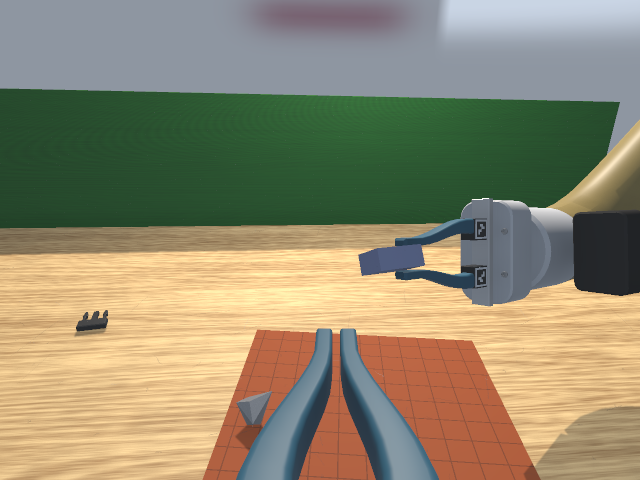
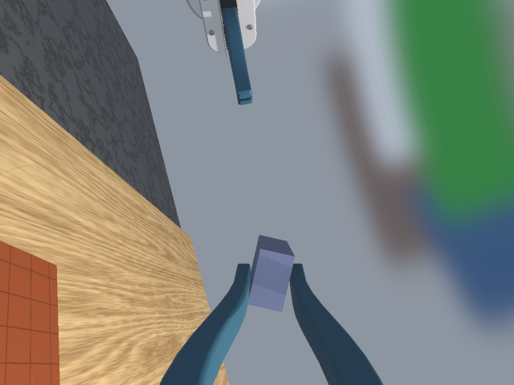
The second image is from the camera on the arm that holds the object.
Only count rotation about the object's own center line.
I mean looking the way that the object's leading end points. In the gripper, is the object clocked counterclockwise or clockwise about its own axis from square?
clockwise
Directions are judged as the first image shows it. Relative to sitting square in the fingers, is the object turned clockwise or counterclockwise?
counterclockwise
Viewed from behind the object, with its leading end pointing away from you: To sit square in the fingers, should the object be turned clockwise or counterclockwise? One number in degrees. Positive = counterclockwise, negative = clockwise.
13
